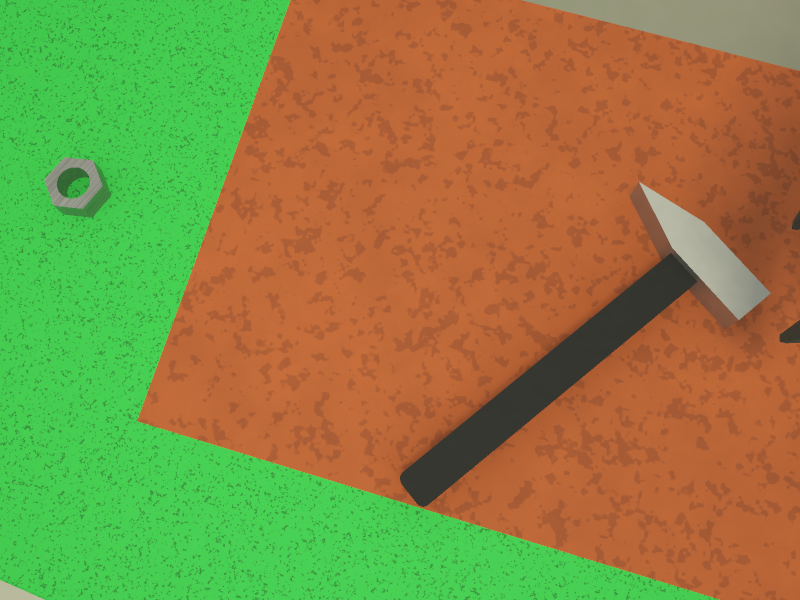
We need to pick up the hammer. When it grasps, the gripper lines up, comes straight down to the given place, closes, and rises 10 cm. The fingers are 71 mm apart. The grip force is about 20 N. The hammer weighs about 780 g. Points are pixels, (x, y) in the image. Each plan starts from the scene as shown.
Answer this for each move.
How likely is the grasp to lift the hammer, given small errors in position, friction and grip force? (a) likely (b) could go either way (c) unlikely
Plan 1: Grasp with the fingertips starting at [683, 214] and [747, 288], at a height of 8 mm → c
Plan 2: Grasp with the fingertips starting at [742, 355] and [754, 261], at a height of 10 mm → c
